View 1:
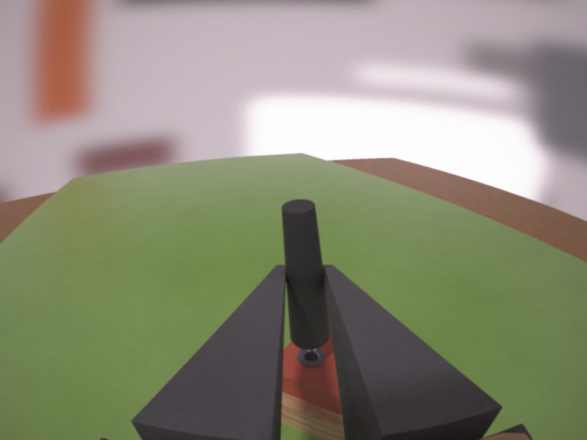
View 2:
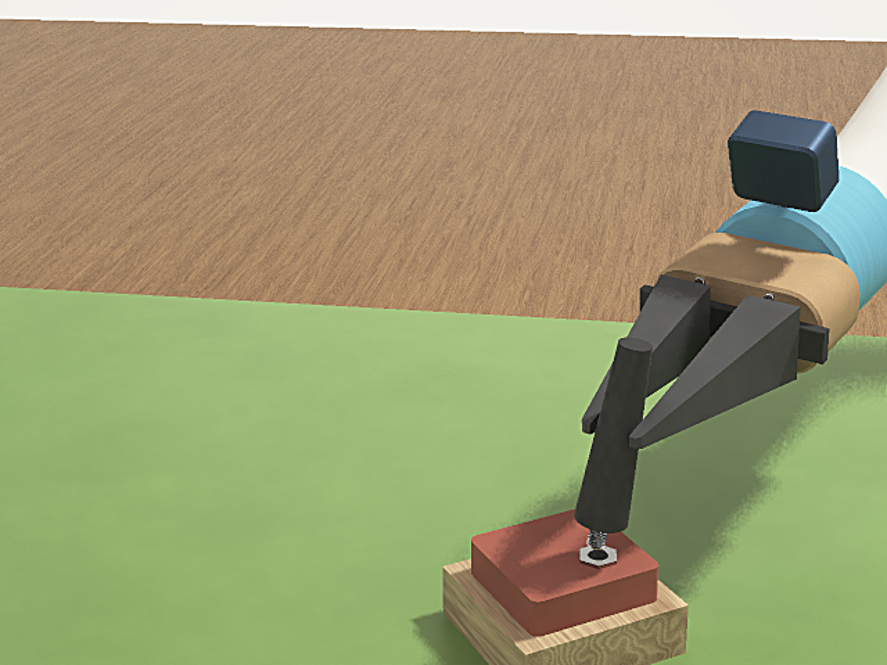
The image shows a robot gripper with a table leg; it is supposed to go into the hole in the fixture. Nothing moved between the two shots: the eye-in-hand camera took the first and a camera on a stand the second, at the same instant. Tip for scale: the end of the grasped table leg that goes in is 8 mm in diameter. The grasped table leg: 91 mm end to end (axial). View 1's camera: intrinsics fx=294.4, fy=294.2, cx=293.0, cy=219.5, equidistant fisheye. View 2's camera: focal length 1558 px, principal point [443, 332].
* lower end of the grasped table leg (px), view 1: [311, 346]
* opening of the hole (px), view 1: [311, 356]
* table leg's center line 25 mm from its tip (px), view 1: [308, 318]
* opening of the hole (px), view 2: [598, 554]
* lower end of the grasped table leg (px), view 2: [596, 545]
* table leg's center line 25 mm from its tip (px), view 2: [606, 492]
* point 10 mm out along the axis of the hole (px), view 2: [598, 534]
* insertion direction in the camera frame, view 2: [0.01, 0.92, 0.39]
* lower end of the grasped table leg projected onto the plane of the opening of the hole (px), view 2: [595, 557]
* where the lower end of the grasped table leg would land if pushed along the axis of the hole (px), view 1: [310, 353]

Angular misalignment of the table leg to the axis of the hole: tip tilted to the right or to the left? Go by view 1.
right

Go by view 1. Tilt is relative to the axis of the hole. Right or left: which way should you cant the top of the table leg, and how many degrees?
Right, 5 degrees

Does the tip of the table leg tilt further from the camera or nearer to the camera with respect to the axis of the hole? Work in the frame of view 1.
further

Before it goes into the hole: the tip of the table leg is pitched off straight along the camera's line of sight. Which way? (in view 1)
Away from the lens

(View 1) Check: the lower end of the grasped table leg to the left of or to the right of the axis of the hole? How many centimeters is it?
0.04 cm left

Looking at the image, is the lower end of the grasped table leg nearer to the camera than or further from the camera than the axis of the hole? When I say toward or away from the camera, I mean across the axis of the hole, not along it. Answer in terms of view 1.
further

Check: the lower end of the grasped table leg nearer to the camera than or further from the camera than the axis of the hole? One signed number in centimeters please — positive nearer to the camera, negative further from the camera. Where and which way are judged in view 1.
-0.23

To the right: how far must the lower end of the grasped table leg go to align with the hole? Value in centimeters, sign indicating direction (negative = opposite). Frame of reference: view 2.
0.10

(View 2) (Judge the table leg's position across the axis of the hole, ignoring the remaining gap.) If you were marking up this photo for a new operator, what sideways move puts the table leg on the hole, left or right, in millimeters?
Right, 1.0 mm

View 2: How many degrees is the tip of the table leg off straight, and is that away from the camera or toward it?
3°, toward the camera

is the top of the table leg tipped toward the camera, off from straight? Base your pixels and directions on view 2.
no
